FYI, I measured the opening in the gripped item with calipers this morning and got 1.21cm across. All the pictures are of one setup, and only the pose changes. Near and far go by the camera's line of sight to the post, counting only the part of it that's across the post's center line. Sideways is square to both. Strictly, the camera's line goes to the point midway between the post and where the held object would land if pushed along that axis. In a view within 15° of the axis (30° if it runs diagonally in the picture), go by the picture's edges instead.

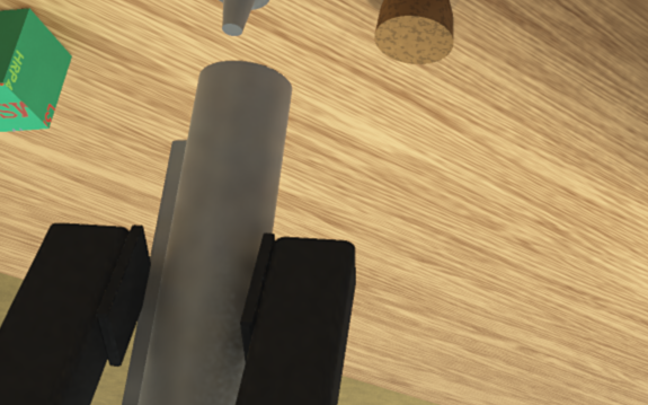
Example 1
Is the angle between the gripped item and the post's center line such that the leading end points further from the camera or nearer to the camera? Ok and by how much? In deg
nearer, 6 degrees
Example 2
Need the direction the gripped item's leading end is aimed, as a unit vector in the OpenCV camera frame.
[0.03, -0.90, 0.44]

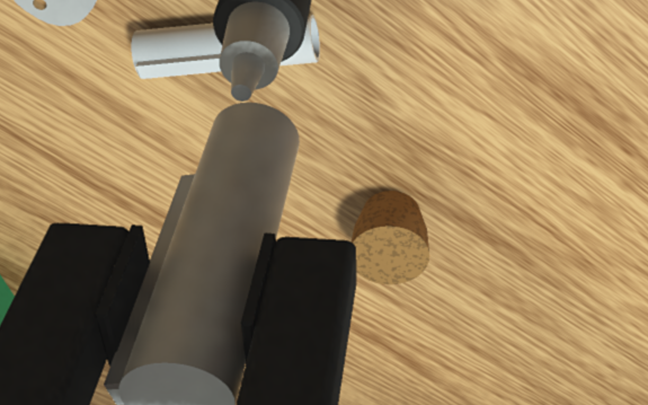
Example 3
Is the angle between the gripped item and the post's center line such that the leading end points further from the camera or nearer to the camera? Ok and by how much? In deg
nearer, 4 degrees
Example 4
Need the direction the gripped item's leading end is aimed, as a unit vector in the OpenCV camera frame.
[0.00, -0.64, 0.77]

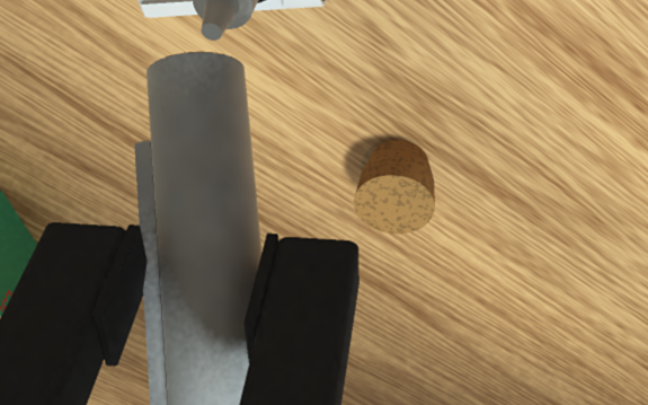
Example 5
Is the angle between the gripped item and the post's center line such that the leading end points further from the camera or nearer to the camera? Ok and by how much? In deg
nearer, 26 degrees
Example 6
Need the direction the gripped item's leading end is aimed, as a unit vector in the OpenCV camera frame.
[-0.16, -0.95, 0.28]

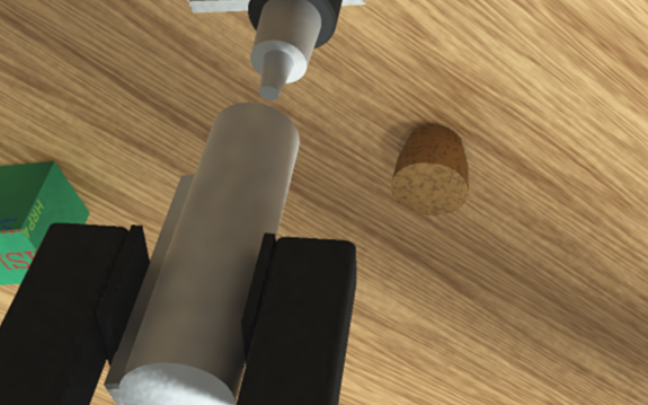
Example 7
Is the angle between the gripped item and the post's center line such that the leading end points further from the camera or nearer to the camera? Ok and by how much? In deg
further, 5 degrees
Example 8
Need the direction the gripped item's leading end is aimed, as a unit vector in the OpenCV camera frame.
[0.00, -0.64, 0.77]

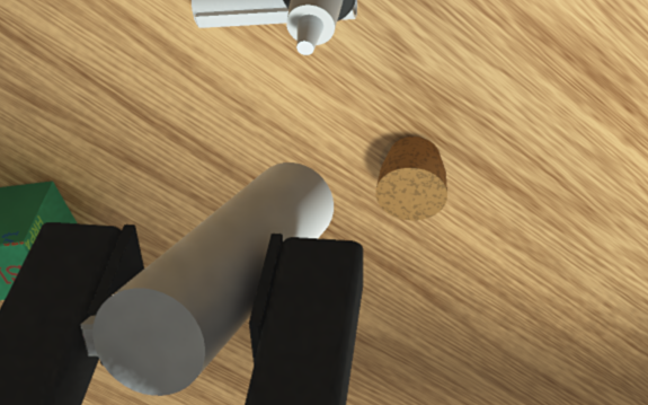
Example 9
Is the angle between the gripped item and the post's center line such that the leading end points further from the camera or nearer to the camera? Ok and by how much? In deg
further, 21 degrees
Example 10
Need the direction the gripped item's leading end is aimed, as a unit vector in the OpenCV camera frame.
[0.14, -0.27, 0.95]

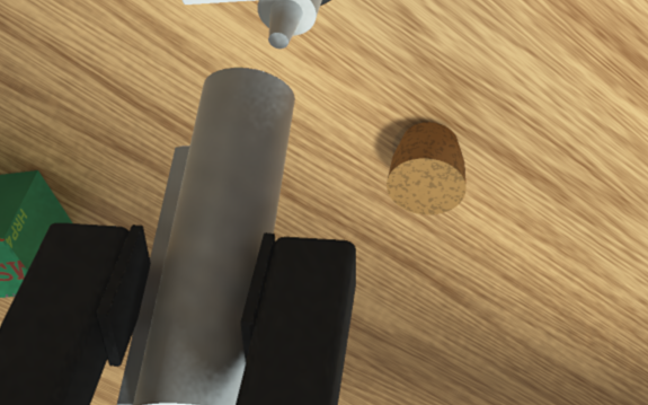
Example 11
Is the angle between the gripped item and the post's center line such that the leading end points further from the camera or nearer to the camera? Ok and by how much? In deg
nearer, 16 degrees
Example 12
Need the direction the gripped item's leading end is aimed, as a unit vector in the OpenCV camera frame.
[0.03, -0.86, 0.51]

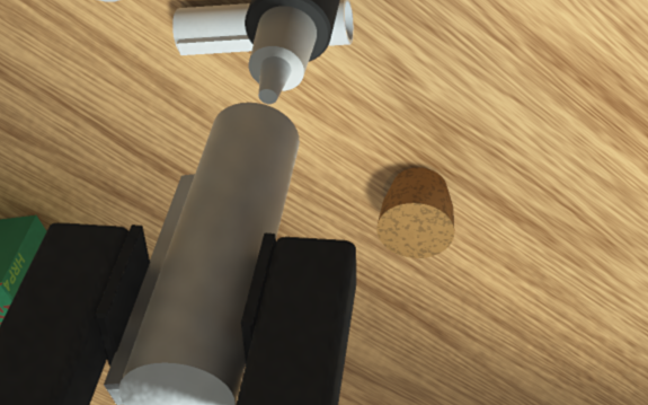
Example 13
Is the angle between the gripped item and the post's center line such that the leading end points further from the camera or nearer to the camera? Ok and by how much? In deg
0 degrees
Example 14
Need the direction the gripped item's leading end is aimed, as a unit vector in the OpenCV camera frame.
[0.00, -0.64, 0.77]

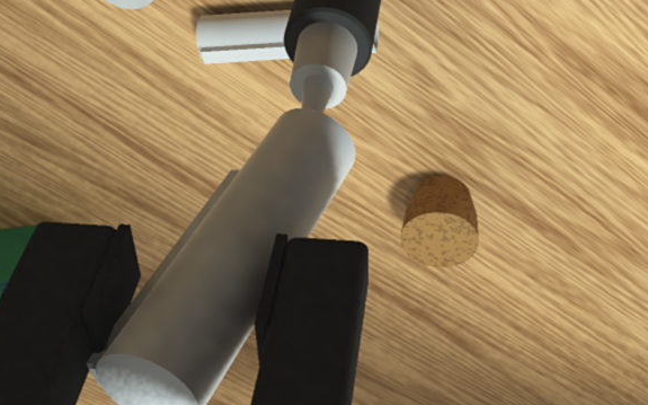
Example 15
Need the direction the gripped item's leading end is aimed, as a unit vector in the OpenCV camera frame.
[0.27, -0.61, 0.75]
